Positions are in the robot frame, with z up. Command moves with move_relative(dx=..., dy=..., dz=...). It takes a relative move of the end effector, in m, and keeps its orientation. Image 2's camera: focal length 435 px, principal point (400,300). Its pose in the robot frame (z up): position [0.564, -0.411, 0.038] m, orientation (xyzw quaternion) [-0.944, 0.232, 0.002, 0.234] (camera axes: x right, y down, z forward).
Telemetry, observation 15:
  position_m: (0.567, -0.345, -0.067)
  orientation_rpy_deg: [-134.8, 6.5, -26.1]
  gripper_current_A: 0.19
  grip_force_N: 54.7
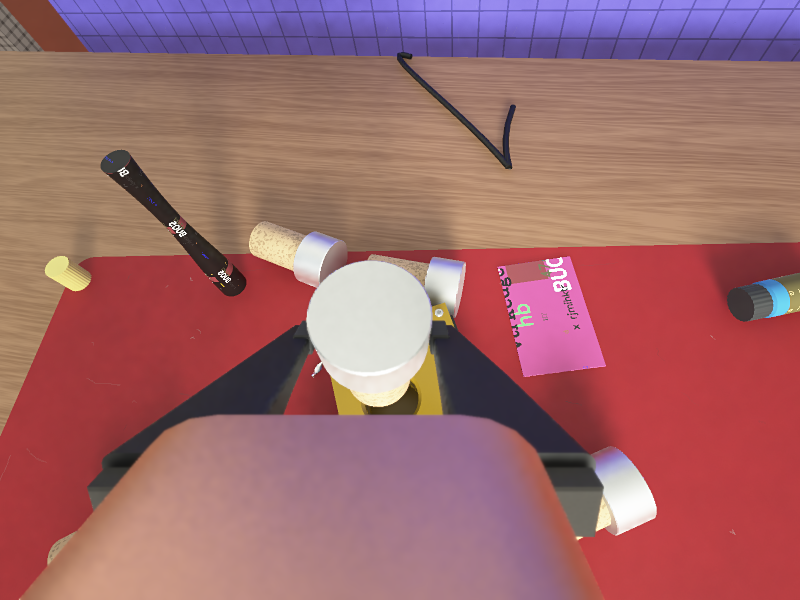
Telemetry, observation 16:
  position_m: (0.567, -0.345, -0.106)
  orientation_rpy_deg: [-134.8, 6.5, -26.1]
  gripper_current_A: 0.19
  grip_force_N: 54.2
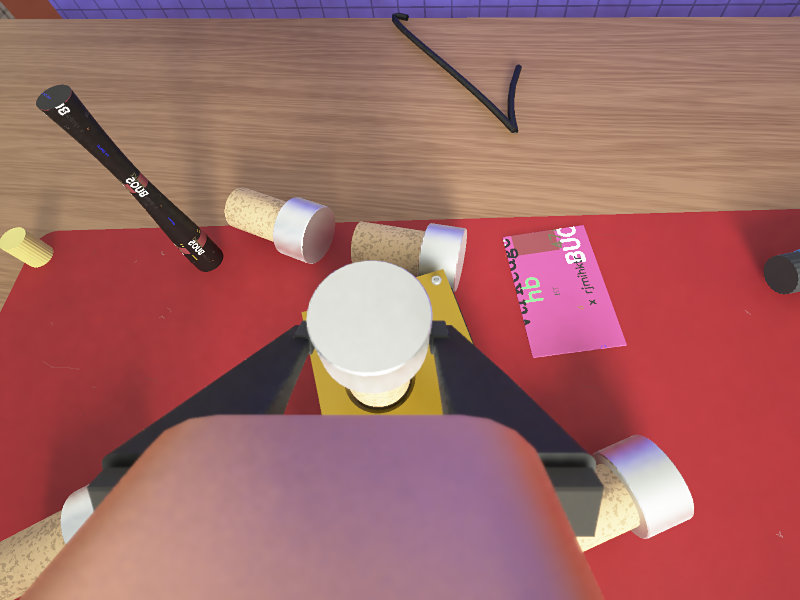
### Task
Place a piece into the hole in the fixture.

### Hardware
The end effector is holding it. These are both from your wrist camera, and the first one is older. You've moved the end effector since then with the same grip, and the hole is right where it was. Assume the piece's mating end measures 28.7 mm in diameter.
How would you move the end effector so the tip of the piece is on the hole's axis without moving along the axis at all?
move_relative(dx=0.000, dy=0.000, dz=0.000)

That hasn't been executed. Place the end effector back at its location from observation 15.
move_relative(dx=0.000, dy=0.000, dz=0.039)

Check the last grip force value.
54.2 N

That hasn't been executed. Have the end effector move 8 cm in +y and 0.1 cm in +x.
move_relative(dx=0.001, dy=0.080, dz=0.000)
